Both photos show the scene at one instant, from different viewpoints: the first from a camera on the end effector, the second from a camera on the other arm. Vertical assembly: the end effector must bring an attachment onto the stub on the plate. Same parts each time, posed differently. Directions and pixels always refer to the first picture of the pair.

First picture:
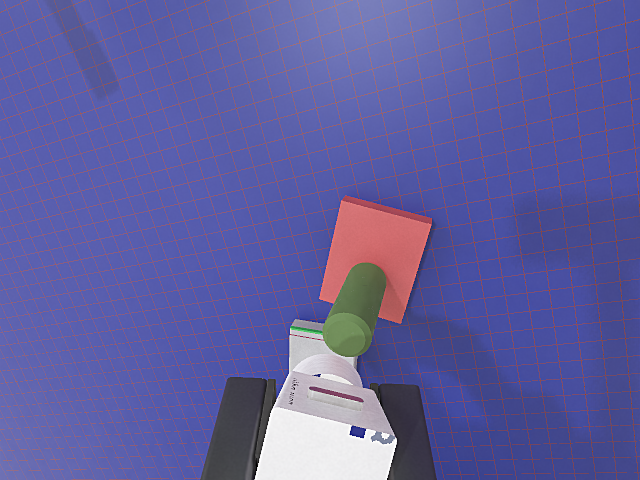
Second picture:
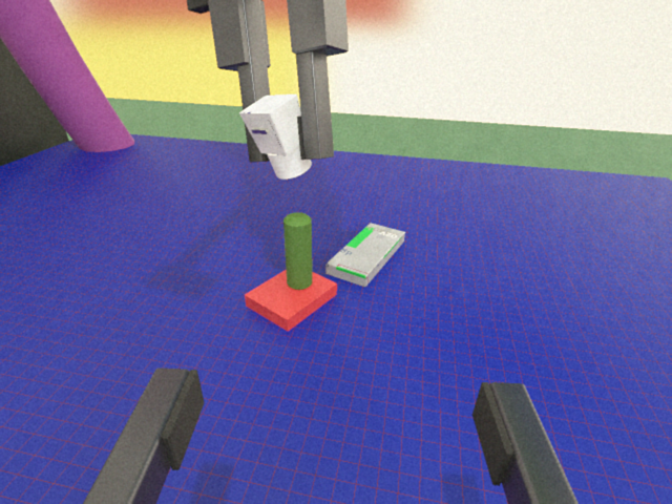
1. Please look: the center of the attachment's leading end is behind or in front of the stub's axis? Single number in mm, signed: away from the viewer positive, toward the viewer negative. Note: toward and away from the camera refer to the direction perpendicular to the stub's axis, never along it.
-1.7
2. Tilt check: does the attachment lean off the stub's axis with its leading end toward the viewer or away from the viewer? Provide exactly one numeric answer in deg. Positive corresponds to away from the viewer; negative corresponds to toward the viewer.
+18
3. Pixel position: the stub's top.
(345, 338)

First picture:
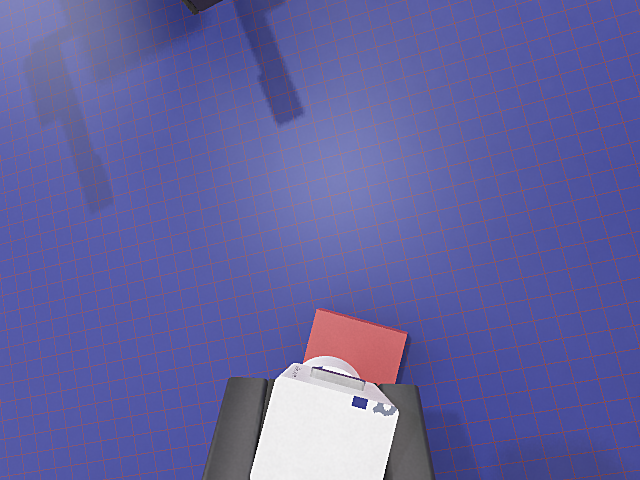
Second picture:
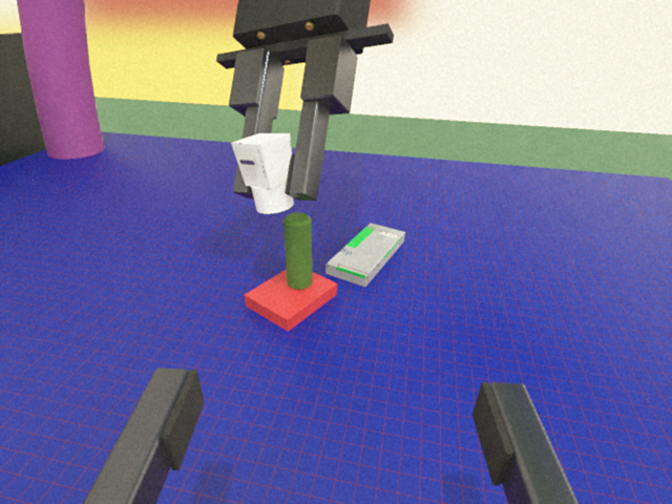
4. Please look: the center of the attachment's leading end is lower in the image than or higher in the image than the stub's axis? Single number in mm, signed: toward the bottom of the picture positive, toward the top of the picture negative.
-16.9
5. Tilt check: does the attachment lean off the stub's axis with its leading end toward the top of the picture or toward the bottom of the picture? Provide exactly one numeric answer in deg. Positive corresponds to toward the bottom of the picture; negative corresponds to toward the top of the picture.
0
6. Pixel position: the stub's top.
(316, 437)

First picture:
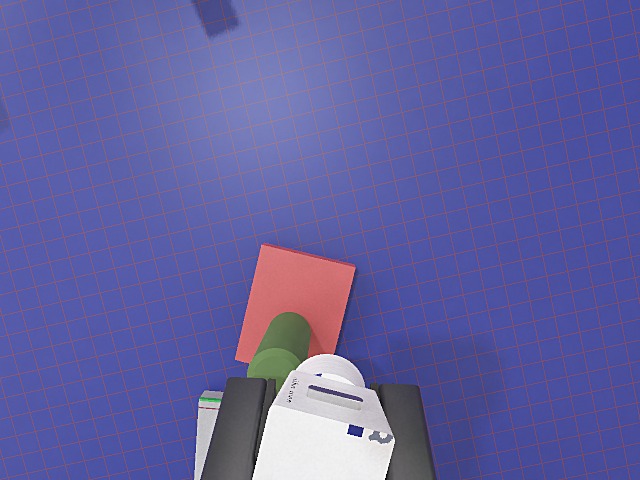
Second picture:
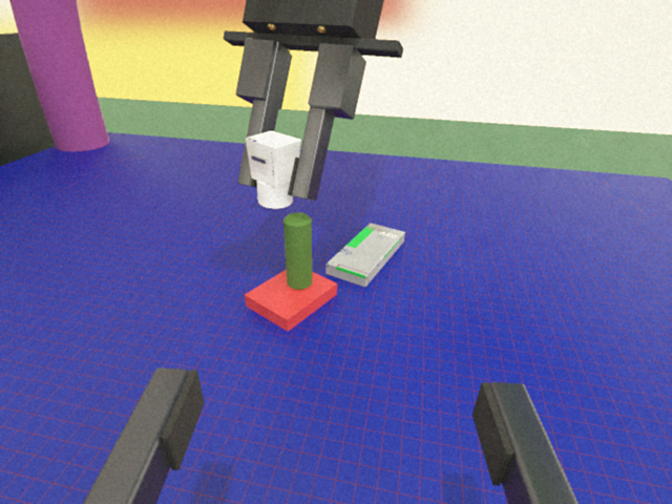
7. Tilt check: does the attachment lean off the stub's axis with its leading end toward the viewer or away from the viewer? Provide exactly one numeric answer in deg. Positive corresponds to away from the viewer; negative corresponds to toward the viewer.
0
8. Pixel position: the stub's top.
(275, 378)

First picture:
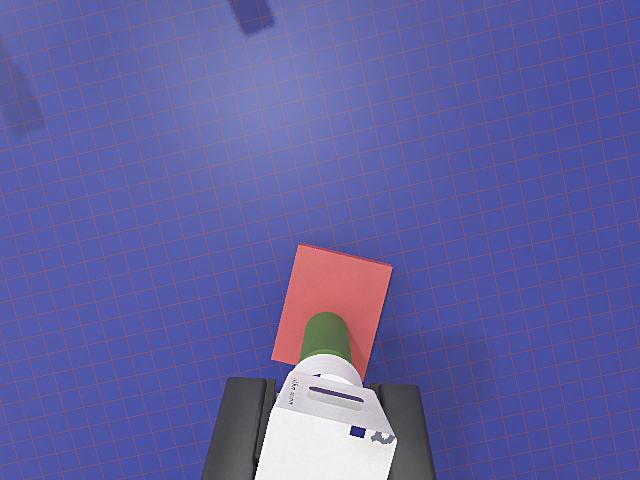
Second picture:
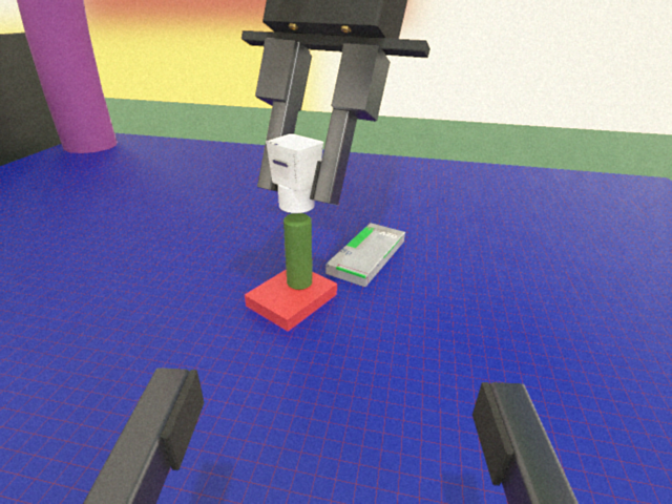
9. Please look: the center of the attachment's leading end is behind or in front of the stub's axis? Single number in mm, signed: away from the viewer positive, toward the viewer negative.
0.0
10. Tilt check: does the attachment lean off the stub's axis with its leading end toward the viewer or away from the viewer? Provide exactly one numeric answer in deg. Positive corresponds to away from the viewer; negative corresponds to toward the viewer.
0
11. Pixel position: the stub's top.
(324, 379)

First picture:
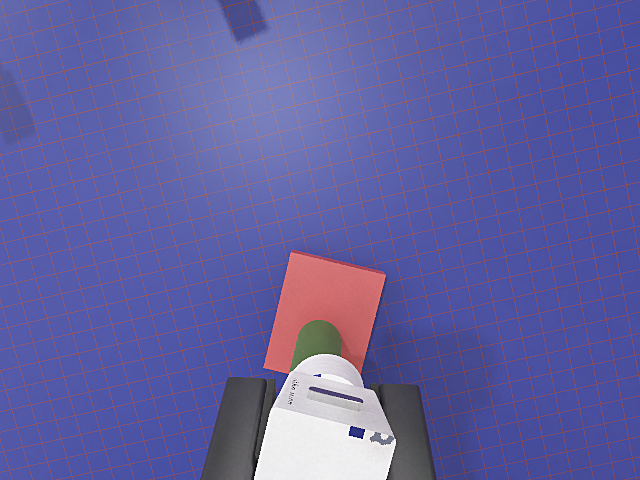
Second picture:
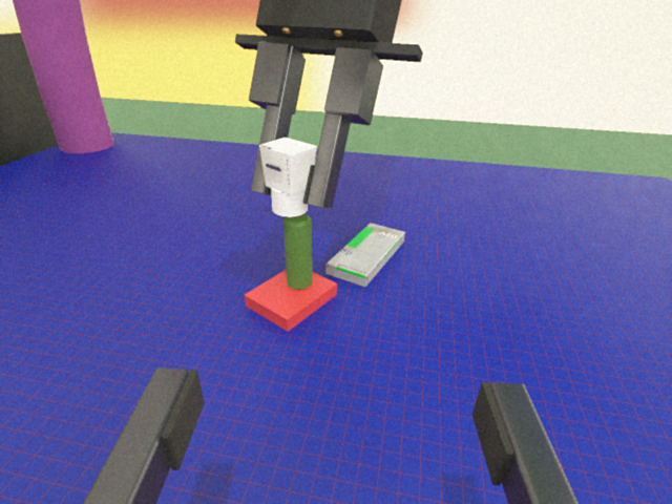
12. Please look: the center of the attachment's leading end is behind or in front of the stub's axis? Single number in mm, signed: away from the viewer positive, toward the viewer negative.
-3.2
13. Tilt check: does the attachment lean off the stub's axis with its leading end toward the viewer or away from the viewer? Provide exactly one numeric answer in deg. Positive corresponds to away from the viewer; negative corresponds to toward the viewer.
0
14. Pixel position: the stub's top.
(315, 391)
